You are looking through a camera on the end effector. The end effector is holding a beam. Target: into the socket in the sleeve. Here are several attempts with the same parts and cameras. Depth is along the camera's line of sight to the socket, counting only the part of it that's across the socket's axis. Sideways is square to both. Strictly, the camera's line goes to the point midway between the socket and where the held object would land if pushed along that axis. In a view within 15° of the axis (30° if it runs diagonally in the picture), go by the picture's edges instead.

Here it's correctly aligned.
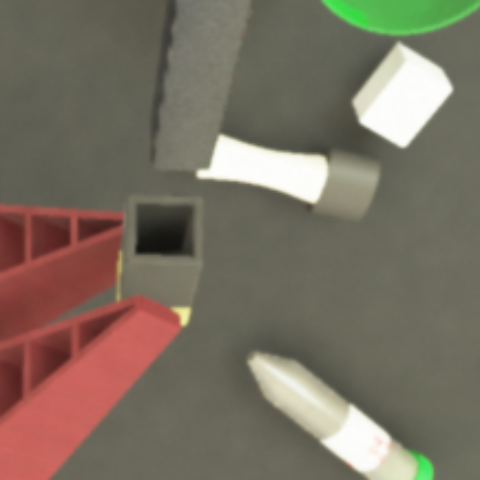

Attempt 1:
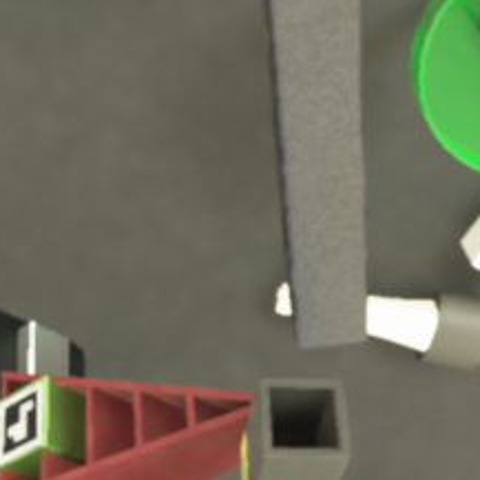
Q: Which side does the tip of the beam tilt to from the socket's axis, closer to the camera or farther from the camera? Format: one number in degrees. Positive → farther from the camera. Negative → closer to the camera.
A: -14
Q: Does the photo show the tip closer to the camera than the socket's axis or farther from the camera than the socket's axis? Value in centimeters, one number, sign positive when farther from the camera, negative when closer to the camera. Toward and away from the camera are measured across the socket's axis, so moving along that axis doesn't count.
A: 0.13
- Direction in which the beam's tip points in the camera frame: [0.18, 0.76, 0.63]
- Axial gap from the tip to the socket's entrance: 2.99 cm

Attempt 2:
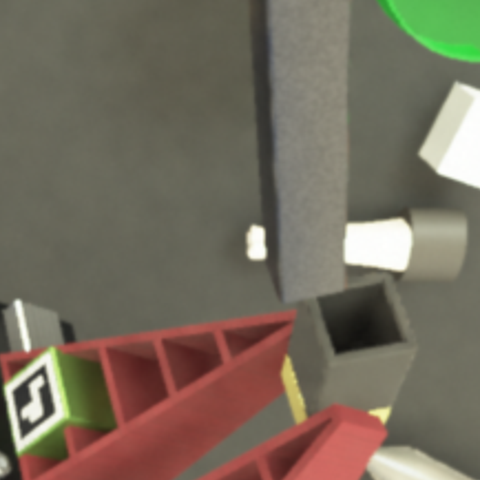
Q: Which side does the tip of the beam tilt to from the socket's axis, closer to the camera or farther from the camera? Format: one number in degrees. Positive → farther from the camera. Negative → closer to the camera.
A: -8
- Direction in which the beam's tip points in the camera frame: [0.16, 0.68, 0.72]
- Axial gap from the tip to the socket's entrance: 0.86 cm

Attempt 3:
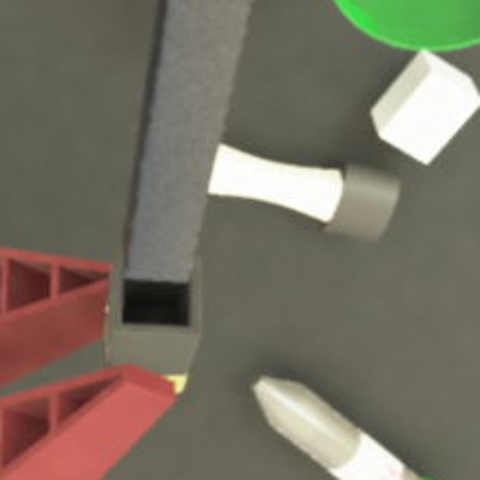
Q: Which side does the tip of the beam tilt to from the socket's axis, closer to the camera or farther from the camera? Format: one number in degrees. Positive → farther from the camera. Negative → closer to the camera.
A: -17
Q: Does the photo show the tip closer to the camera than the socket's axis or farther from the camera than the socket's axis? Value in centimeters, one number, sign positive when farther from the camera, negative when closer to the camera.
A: 0.16
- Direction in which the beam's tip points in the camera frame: [-0.08, 0.64, 0.76]
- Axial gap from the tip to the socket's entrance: 1.04 cm

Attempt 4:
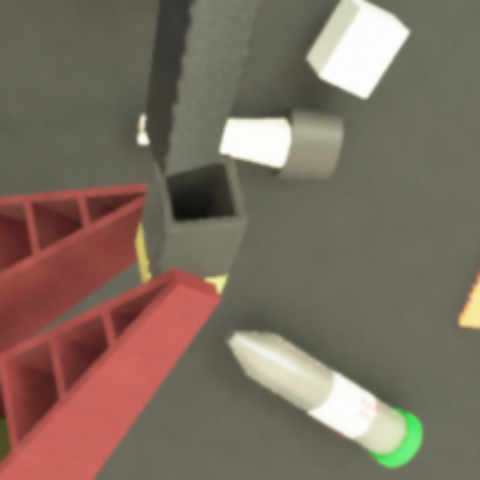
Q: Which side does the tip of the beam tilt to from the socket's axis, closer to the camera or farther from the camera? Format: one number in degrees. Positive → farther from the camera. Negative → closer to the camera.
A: 2
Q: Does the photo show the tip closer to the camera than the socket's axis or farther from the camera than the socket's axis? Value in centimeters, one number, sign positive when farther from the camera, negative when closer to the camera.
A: 0.03
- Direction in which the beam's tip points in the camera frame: [-0.03, 0.42, 0.91]
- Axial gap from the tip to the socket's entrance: 1.18 cm

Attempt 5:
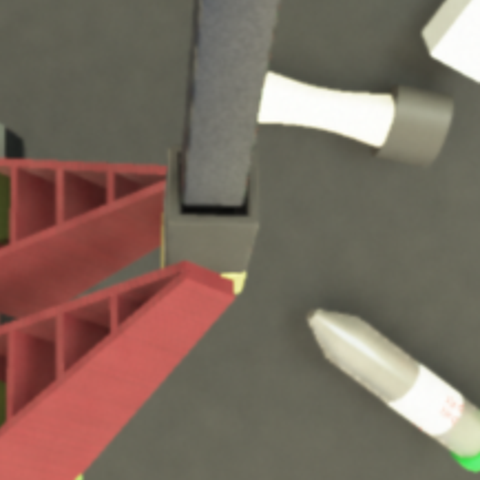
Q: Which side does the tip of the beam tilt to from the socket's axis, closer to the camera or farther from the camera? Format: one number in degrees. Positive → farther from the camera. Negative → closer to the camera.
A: -7
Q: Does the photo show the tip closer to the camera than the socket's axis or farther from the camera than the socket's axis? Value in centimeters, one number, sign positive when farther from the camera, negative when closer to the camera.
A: 0.00
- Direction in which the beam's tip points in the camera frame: [0.02, 0.50, 0.87]
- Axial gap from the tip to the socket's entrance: 0.15 cm

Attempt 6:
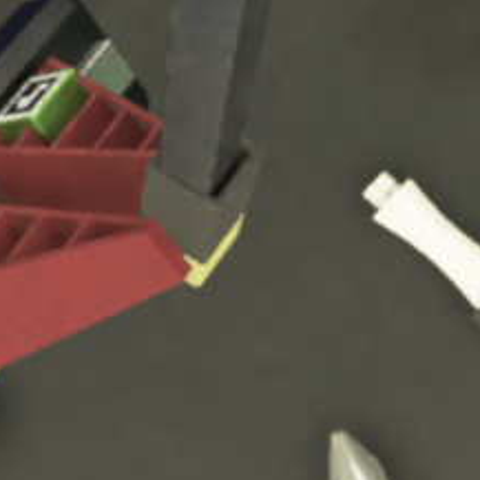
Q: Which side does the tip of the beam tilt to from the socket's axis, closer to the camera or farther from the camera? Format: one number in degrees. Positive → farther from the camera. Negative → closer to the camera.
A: -1
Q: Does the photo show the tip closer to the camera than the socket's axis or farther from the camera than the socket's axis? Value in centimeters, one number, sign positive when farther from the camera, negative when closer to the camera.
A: -0.24
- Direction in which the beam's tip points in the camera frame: [0.00, 0.45, 0.89]
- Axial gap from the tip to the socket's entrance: 0.29 cm

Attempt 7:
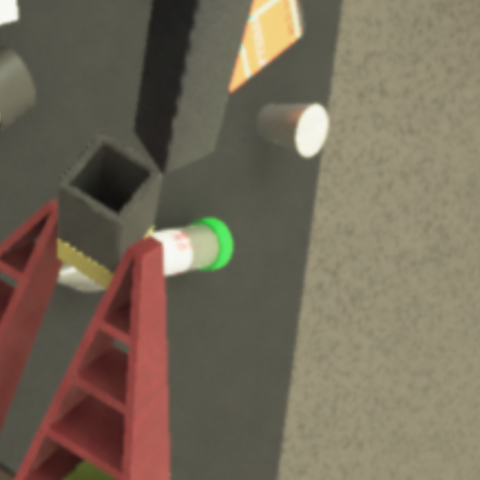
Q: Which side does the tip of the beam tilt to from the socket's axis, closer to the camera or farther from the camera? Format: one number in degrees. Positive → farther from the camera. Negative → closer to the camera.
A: 0
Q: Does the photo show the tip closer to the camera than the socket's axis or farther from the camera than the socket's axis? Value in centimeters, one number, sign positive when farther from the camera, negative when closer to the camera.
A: -0.42
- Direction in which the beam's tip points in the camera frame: [-0.04, 0.42, 0.91]
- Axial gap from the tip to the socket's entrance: 2.20 cm
